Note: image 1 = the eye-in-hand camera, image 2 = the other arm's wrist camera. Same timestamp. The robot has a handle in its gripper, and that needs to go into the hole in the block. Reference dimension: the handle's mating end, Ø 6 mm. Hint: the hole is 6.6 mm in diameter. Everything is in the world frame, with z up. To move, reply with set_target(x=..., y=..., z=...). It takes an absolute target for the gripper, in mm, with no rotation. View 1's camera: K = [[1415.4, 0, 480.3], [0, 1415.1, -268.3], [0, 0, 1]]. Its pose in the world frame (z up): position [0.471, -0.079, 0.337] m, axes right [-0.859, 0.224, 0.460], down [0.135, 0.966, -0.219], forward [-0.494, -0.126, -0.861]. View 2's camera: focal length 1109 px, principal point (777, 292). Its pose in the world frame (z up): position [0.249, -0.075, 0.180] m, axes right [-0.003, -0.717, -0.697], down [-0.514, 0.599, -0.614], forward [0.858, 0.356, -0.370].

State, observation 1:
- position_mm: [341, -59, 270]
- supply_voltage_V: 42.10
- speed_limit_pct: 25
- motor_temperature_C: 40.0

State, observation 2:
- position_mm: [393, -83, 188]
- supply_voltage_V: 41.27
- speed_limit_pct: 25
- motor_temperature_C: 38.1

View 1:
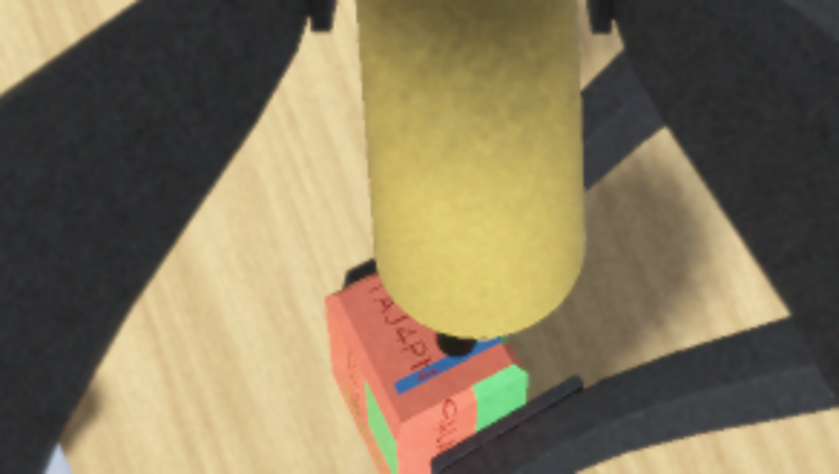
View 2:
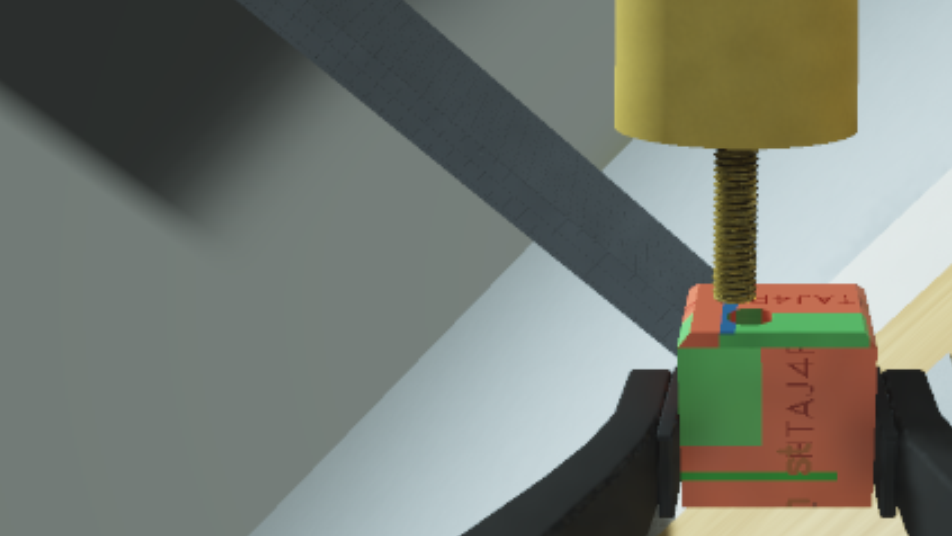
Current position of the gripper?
[393, -83, 188]
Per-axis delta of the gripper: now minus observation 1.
[52, -24, -82]
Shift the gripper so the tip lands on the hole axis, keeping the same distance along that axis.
set_target(x=397, y=-84, z=186)
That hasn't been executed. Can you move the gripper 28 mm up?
set_target(x=393, y=-83, z=216)
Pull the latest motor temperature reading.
38.1 C
